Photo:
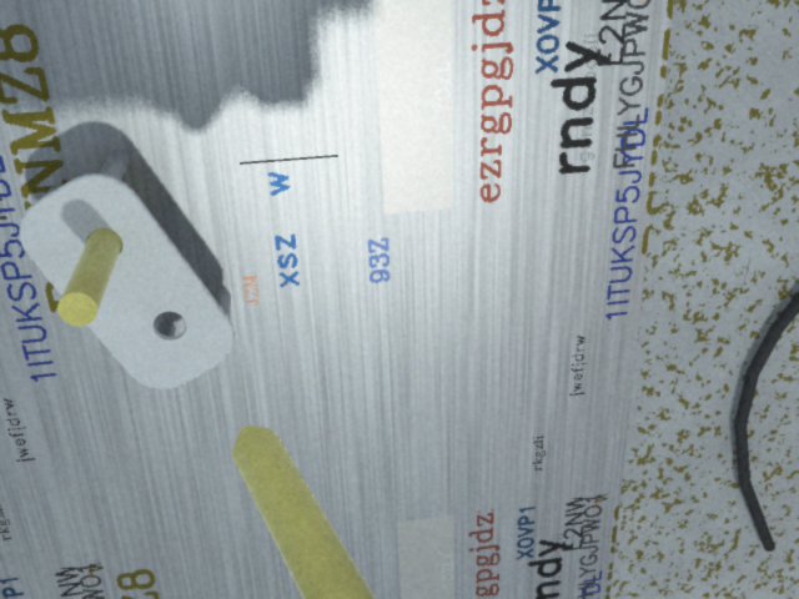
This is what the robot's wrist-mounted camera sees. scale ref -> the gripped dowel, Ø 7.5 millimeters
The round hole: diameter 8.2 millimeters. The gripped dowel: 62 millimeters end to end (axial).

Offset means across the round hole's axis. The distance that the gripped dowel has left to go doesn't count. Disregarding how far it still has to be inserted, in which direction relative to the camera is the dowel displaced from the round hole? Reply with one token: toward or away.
toward
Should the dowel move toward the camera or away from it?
away
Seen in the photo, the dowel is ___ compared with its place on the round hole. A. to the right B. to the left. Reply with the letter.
A
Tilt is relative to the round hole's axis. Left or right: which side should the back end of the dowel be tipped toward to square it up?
Left
